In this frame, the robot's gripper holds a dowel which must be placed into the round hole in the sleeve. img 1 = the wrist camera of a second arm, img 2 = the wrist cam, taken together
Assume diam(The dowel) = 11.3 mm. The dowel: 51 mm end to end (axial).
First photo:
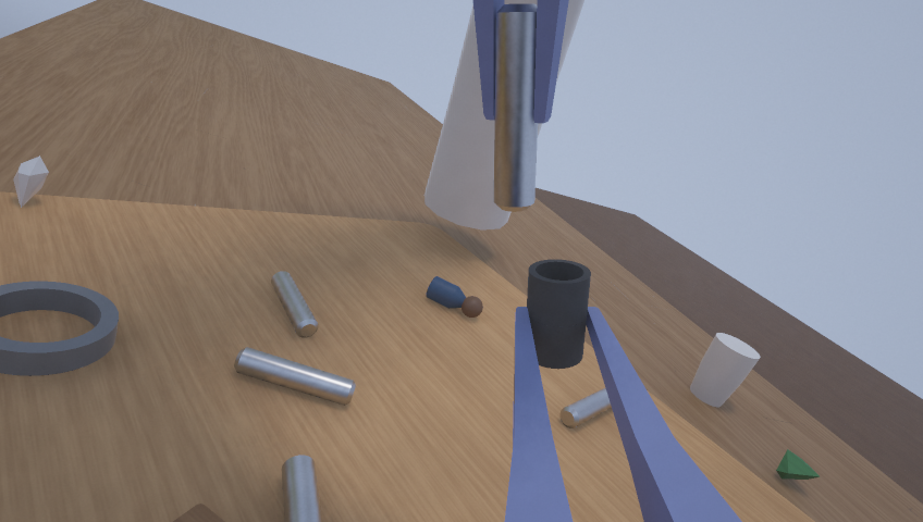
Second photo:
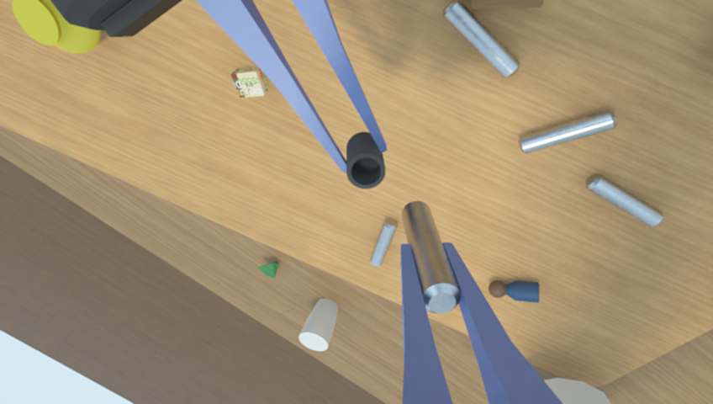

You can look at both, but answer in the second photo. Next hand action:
Shift the dowel 15.9 mm to the left and 15.7 mm toward the viewer. Then push it straight in.
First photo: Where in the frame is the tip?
x=513, y=207
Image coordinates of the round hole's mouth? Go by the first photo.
x=559, y=270
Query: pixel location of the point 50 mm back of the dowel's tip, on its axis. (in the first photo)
x=519, y=10
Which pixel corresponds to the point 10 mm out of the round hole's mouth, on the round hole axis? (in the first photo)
x=562, y=233
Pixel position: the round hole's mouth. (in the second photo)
x=366, y=171
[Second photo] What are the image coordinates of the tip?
x=415, y=211
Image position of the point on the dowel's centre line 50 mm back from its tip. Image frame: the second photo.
x=441, y=300
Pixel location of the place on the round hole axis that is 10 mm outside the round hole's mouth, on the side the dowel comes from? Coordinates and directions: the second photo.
x=367, y=183
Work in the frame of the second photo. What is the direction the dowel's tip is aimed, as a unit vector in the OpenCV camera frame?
[-0.03, -0.48, 0.87]
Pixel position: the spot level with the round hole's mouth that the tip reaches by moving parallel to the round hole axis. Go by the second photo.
x=411, y=198
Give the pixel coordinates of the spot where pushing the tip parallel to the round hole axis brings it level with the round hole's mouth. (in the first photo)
x=512, y=243
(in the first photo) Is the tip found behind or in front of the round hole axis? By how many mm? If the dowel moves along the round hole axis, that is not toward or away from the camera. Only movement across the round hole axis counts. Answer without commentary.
behind, 18.3 mm
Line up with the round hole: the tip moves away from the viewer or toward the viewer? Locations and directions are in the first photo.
toward
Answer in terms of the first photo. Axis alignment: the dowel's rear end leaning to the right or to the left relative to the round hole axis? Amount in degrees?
0 deg
